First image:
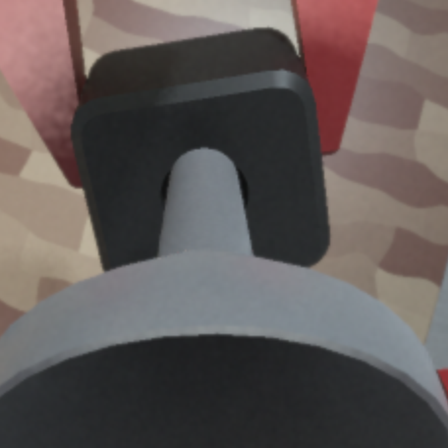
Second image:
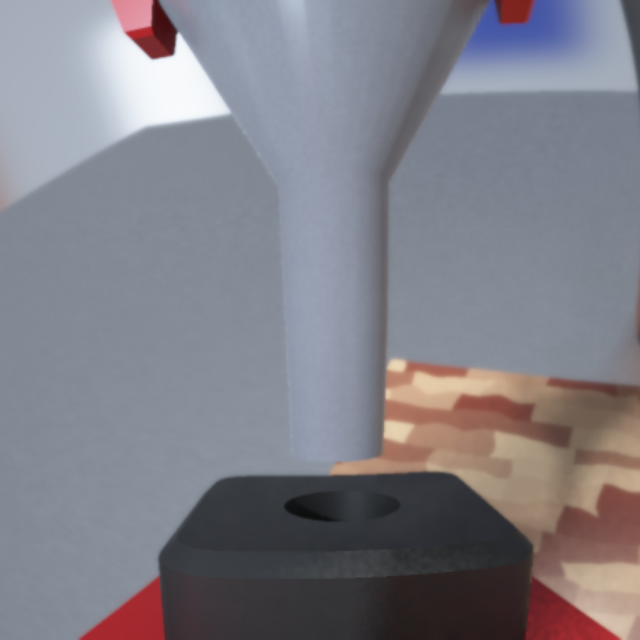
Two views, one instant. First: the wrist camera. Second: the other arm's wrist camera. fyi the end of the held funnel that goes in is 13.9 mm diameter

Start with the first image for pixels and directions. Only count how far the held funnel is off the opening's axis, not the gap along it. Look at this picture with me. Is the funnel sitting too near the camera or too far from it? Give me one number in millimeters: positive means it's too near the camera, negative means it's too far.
+7.8 mm
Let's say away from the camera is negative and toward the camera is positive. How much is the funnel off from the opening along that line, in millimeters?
+7.8 mm
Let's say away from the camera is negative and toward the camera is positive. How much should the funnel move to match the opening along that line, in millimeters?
-7.8 mm
